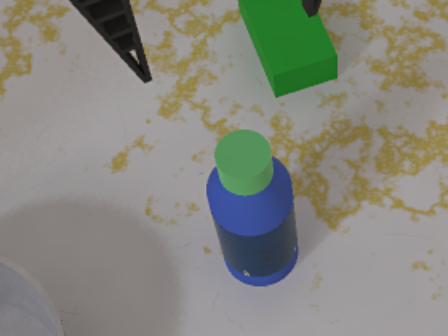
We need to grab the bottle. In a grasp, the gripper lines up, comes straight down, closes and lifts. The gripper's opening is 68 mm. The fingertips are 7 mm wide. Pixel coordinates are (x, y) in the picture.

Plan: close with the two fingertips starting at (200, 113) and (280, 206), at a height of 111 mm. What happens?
It's held firmly, and lifts cleanly.
